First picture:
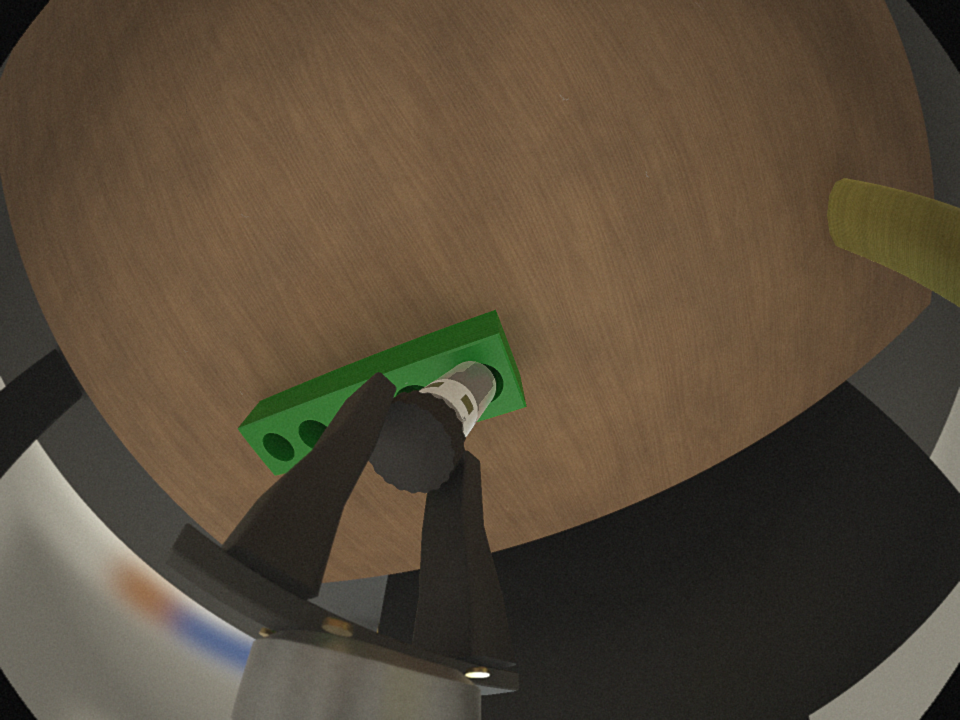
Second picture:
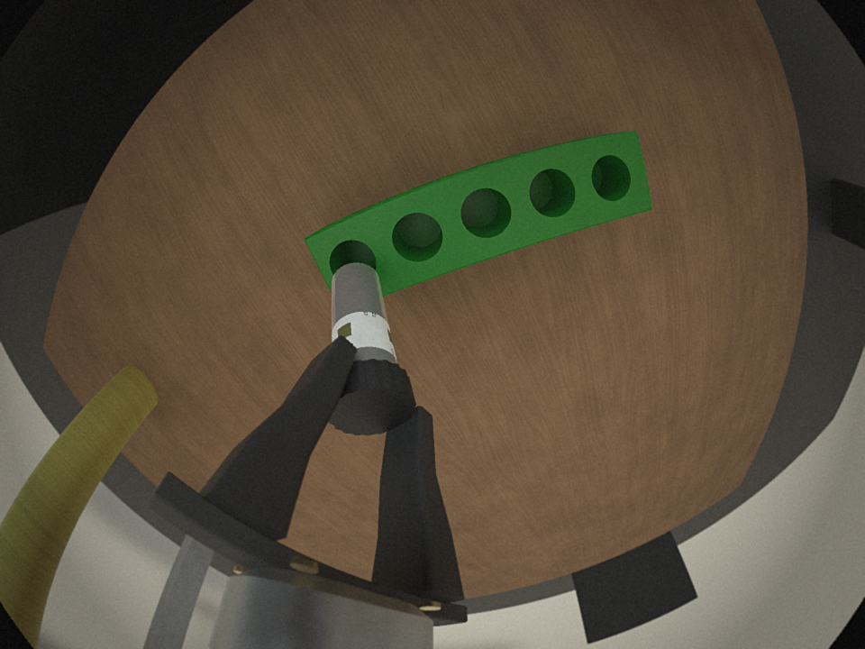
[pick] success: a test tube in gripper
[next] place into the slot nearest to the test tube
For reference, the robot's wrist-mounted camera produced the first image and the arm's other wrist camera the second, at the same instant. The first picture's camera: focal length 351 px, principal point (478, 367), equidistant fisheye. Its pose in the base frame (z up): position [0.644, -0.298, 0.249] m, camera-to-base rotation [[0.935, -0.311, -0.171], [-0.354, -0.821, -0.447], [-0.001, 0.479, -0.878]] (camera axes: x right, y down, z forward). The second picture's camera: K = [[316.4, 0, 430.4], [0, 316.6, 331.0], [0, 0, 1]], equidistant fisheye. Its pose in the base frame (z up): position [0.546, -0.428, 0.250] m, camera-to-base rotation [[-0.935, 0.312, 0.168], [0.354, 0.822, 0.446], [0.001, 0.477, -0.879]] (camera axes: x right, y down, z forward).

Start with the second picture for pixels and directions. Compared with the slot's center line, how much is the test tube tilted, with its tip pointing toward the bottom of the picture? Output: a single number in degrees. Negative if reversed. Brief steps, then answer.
Tip at (355, 282)
50 mm back along its center line: (362, 347)
If it were straight, that would be at (330, 323)
The difference has a component of 28.3 px toward the bottom of the picture
At about 2.08 px/mm, that's 28.3 / 2.08 = 13.6 mm
Its back end leans asin(13.6 / 50) = 16° that way, so its tip points toward the top of the picture
Final answer: -16
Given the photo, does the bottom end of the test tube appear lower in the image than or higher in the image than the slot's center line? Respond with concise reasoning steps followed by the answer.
Tip at (355, 282), slot at (352, 263)
Gap along the axis ≈ 12.2 mm
Pushed straight in, it lands at (359, 275)
Its miss has a component of 12.1 px toward the bottom of the picture
Scale that way ≈ 1.63 px/mm
Offset = 12.1 / 1.63 = 7.4 mm
Final answer: Lower
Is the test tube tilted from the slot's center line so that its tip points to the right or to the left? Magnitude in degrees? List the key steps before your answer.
Tip at (355, 282)
50 mm back along its center line: (362, 347)
If it were straight, that would be at (330, 323)
The difference has a component of 26.9 px to the right
At about 2.25 px/mm, that's 26.9 / 2.25 = 12.0 mm
Its back end leans asin(12.0 / 50) = 14° that way, so its tip points to the left
Final answer: 14 degrees left
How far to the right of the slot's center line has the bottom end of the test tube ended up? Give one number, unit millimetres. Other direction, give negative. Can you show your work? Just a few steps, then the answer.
Tip at (355, 282), slot at (352, 263)
Gap along the axis ≈ 12.2 mm
Pushed straight in, it lands at (359, 275)
Its miss has a component of 6.3 px to the right
Scale that way ≈ 1.65 px/mm
Offset = 6.3 / 1.65 = 3.8 mm
Final answer: 3.8
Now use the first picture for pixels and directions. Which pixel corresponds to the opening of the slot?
(479, 384)
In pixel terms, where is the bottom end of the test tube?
(472, 384)
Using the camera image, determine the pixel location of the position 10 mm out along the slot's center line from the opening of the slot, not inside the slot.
(479, 394)
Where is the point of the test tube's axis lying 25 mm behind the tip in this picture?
(458, 398)
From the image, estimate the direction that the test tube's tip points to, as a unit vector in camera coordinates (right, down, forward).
[0.24, -0.21, 0.95]
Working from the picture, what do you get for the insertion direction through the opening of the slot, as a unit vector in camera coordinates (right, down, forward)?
[0.00, -0.48, 0.88]
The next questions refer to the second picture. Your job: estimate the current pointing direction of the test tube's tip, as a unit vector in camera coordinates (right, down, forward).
[-0.24, -0.68, 0.69]
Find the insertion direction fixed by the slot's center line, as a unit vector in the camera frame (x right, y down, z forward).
[0.00, -0.48, 0.88]
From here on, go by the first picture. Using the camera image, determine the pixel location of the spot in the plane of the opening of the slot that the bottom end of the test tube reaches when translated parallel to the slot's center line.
(472, 373)
